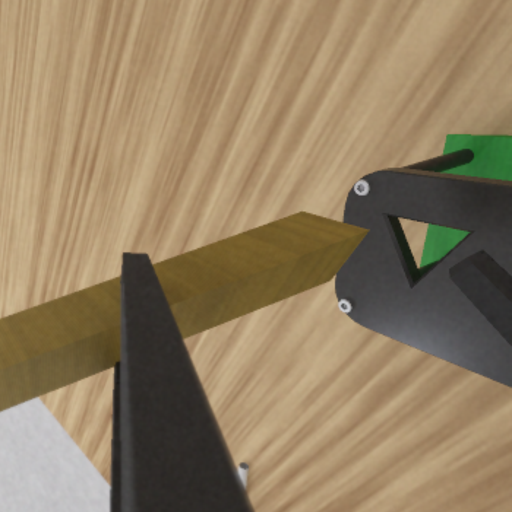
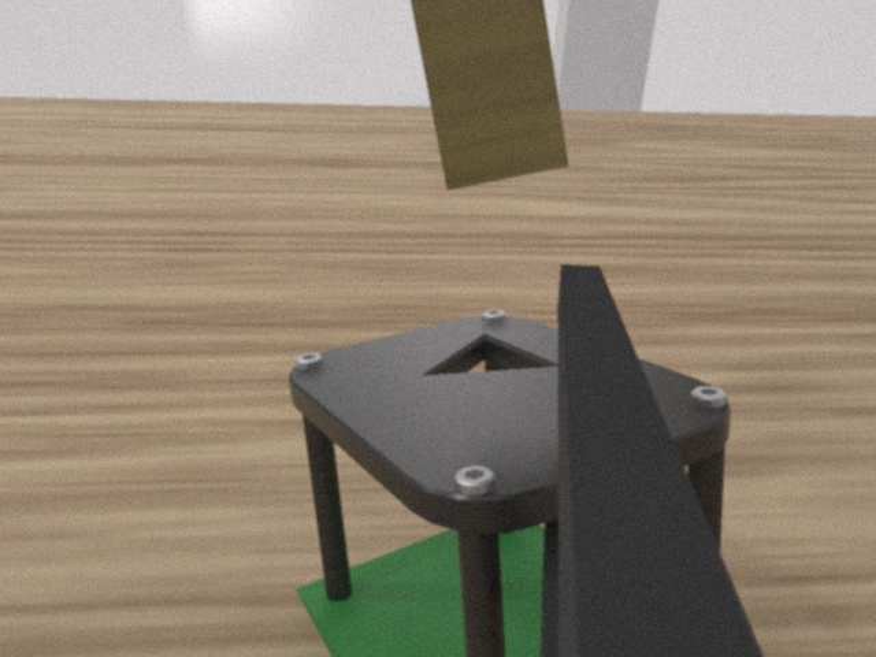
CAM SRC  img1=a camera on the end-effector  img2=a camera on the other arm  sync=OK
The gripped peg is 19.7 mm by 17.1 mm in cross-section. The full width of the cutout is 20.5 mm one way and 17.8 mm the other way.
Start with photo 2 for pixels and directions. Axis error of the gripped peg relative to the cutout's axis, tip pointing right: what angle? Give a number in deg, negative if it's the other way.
7
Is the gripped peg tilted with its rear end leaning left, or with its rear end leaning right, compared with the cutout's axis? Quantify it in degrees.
Left, 7 degrees
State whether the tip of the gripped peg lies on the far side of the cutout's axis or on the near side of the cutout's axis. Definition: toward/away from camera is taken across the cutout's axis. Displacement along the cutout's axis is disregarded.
Far side
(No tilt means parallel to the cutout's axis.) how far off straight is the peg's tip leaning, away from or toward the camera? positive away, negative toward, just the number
-2°
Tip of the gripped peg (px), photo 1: (332, 241)
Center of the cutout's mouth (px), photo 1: (419, 244)
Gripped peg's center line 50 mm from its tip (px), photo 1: (158, 306)
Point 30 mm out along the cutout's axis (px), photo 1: (341, 274)
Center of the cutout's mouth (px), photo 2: (489, 357)
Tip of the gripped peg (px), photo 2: (504, 176)
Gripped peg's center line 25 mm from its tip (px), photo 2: (477, 19)
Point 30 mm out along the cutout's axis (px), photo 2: (479, 178)
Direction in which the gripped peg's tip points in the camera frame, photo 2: [0.19, 0.95, 0.25]
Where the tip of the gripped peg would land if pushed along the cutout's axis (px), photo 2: (512, 341)
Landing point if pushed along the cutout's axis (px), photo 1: (409, 214)
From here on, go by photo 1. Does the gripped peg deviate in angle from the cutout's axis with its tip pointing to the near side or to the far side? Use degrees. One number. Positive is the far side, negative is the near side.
-8
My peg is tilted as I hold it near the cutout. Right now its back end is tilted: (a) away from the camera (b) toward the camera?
a
